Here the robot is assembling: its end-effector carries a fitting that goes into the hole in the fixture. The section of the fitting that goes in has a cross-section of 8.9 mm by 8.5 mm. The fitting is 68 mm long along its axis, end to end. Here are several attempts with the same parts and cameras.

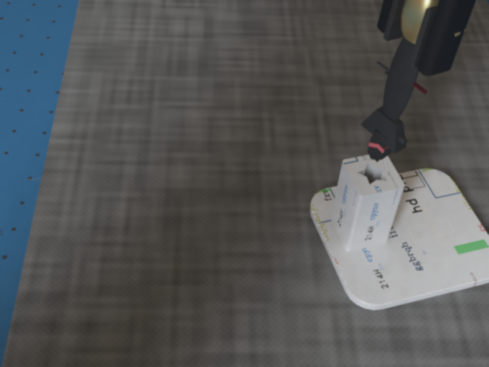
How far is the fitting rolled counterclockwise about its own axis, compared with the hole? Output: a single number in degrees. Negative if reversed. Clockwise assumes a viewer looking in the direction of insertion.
21

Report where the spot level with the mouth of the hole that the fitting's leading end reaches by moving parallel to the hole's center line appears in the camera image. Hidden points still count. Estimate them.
(370, 178)

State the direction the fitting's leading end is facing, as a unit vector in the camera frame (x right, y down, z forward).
[-0.09, 0.68, 0.73]

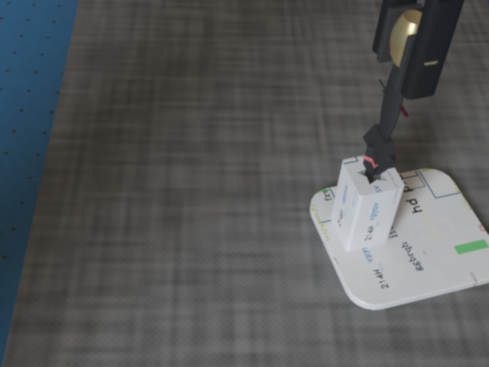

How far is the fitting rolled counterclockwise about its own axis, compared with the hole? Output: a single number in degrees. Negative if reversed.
0

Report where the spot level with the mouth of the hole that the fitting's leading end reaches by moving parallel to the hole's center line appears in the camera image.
(373, 173)

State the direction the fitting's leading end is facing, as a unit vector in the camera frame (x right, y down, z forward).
[-0.04, 0.66, 0.75]
